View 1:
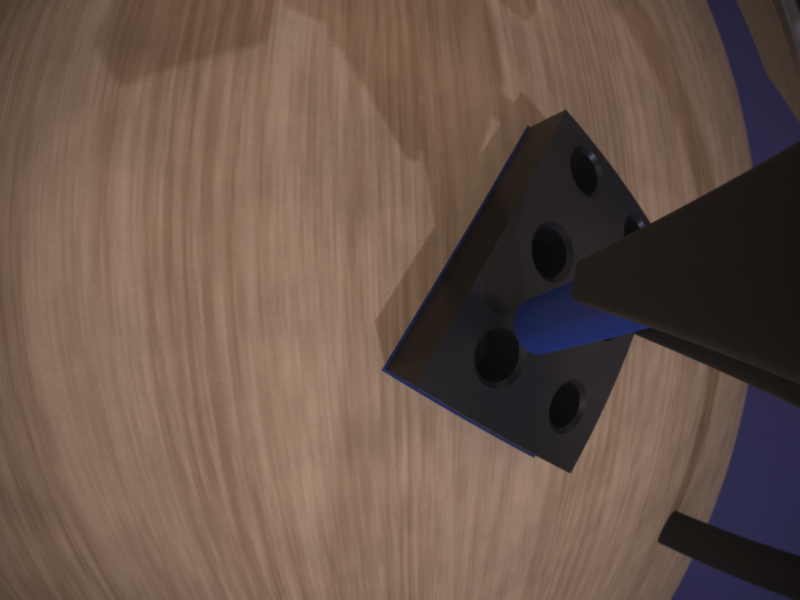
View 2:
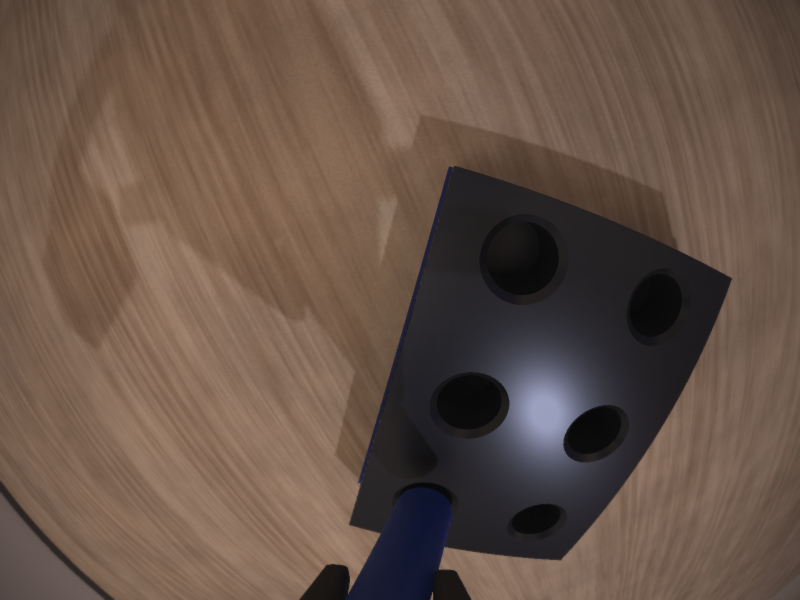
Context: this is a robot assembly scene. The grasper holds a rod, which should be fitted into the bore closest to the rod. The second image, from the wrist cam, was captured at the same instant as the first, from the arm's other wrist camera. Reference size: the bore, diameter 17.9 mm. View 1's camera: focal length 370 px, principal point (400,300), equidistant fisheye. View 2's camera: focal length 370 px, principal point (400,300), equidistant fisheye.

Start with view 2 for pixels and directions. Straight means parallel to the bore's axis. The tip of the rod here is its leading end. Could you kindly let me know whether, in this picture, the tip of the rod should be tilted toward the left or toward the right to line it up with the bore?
The tip should be tilted toward the left.
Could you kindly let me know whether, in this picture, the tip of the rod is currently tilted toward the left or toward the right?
The tip is tilted toward the right.
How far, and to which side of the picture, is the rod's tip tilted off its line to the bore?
8° to the right
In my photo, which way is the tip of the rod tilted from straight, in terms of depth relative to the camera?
Away from the camera
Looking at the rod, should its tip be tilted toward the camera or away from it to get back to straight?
toward
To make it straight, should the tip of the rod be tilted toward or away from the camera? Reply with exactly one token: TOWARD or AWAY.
TOWARD
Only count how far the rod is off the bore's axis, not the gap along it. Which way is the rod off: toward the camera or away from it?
Toward the camera, 10.7 mm.
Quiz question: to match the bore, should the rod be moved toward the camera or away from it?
Away from it
